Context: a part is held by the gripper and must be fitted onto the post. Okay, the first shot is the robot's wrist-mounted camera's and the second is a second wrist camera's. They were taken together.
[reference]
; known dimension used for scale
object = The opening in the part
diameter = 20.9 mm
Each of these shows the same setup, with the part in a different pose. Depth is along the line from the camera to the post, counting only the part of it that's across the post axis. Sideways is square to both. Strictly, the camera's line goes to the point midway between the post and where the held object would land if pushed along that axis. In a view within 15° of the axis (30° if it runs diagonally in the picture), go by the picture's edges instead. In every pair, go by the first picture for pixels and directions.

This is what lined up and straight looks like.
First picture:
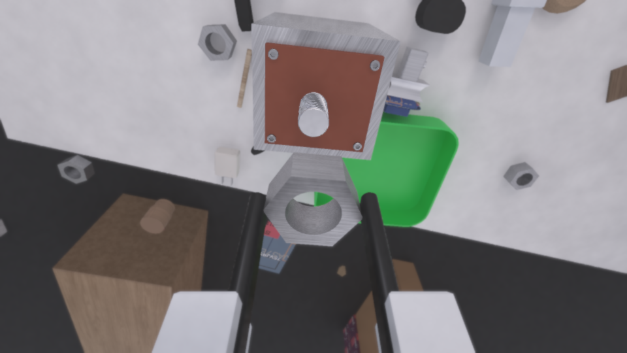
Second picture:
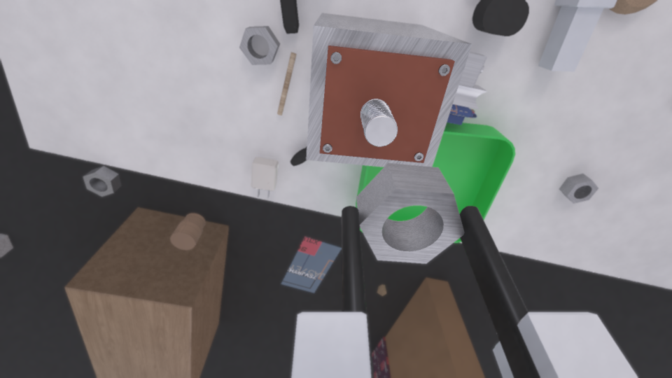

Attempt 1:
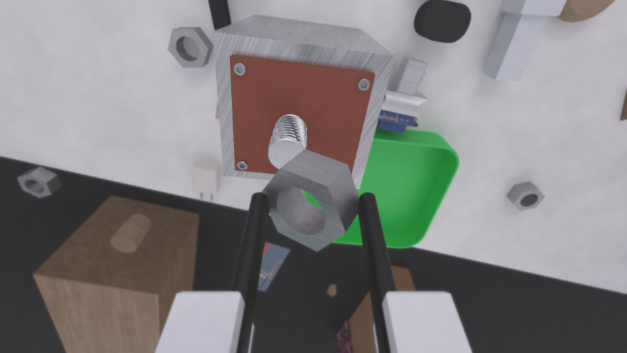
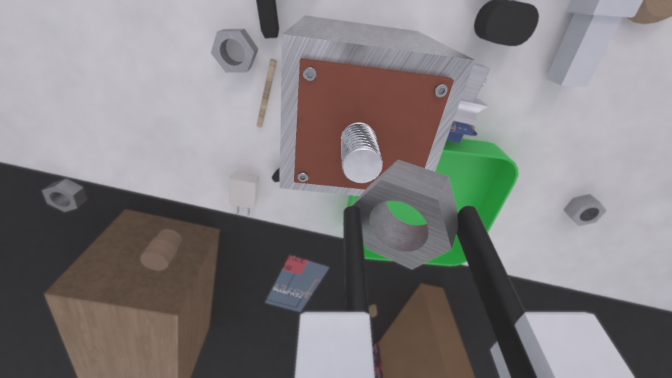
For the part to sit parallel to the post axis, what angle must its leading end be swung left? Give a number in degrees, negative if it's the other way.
29
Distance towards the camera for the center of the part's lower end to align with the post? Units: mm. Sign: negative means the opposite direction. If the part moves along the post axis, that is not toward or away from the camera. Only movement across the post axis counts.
-2.4
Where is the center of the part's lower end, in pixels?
(321, 189)
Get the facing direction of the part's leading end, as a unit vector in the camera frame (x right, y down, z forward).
[0.48, -0.46, 0.75]
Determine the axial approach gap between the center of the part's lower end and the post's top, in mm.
29.8 mm

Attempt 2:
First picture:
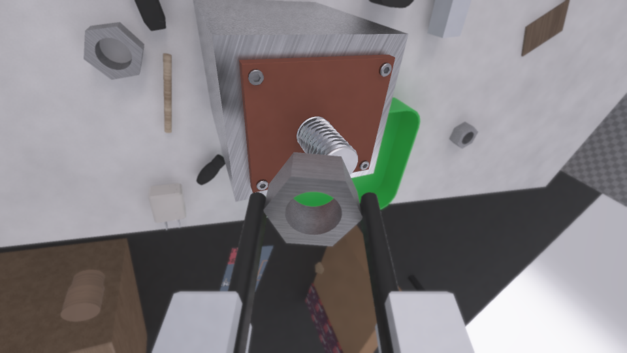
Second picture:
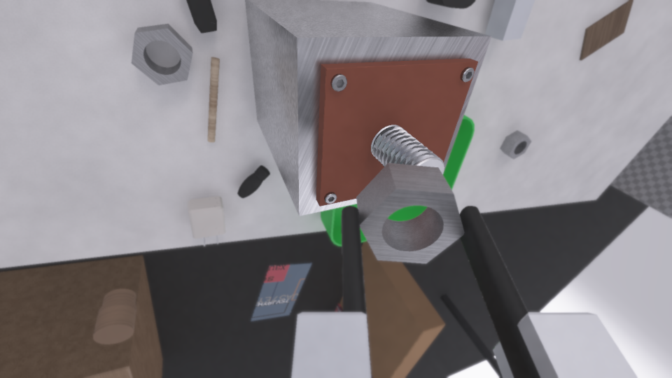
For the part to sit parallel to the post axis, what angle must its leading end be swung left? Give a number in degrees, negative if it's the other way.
17
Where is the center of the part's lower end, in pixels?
(313, 187)
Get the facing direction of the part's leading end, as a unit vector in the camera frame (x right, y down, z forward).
[0.00, -0.56, 0.83]
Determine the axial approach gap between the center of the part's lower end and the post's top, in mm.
8.4 mm
